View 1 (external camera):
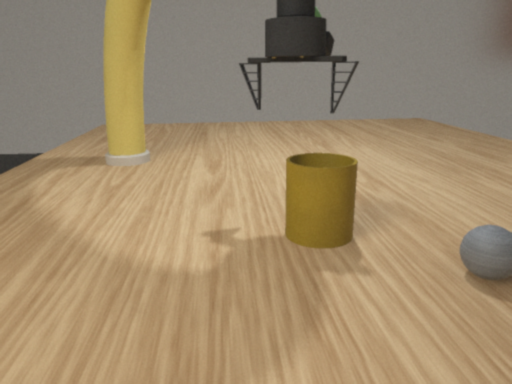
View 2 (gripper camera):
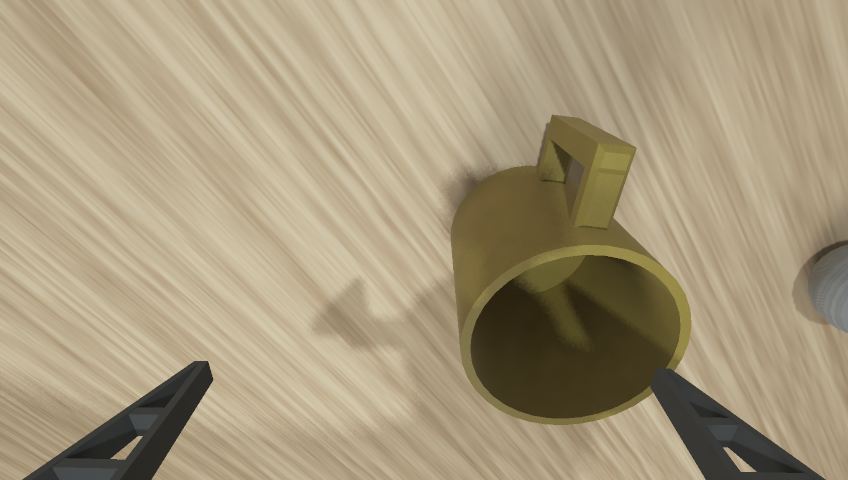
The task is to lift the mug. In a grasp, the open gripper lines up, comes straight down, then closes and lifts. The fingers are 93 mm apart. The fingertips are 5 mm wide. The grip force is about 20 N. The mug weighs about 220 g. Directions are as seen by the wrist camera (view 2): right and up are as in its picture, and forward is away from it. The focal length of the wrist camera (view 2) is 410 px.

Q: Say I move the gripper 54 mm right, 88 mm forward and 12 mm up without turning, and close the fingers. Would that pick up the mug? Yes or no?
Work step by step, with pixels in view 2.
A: Open fingertips: (443, 277) and (663, 279)
Their height above the table: 52 mm
Way in: clear.
The fingers overlap it by 38 mm from their tips.
Width at the pads: 77 mm
Once gripped, the pads press on it head-on.
Weight: about 220 g
Center of mass: (542, 259), 3 mm horizontally from the middle of where it's gripped
The pads can hold that.
Answer: Yes

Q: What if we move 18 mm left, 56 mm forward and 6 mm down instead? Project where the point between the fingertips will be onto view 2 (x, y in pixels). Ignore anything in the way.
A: (375, 338)

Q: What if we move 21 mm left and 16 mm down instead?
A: (327, 449)
